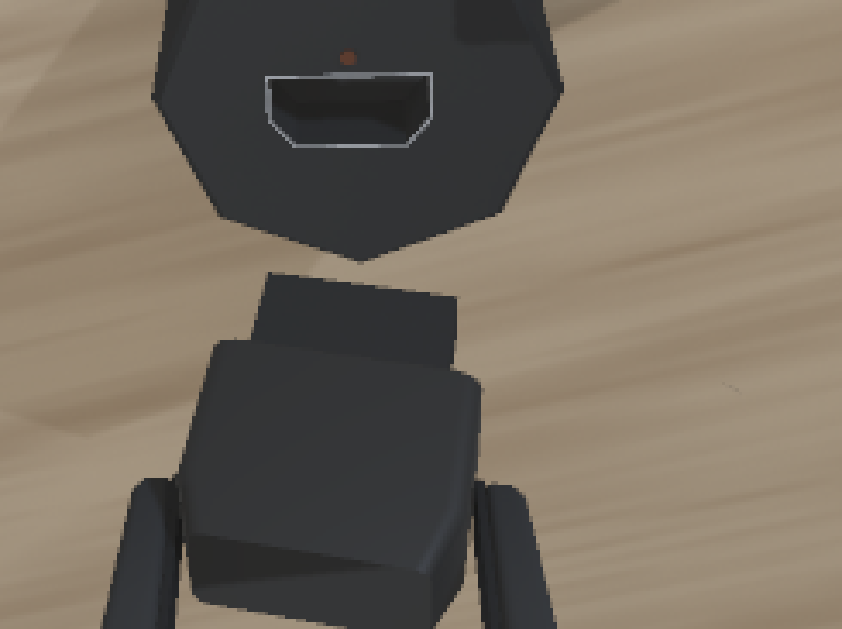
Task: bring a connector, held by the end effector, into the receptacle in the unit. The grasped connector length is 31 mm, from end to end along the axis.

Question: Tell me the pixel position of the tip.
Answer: (362, 314)

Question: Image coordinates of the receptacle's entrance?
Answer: (349, 111)

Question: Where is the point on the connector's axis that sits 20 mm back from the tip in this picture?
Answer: (329, 477)

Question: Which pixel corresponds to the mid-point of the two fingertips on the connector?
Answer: (327, 500)

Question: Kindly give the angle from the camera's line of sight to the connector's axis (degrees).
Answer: 49

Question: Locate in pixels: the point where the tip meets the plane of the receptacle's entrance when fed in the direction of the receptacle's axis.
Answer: (354, 99)

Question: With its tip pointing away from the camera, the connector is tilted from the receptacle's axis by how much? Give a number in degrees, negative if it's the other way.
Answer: -9

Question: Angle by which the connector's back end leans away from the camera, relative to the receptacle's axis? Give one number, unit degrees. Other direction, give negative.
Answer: 9

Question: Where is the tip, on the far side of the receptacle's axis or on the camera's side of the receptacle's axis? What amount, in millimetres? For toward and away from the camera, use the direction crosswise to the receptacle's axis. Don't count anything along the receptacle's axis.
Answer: 1.7 mm to the camera's side

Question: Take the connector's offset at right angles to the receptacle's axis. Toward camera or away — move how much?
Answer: 1.7 mm away from the camera.

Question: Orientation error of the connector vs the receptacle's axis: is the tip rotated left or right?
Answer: Right

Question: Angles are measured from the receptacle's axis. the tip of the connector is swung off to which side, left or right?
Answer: right

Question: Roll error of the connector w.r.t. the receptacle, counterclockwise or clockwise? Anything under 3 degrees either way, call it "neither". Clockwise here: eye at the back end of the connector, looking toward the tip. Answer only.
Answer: neither
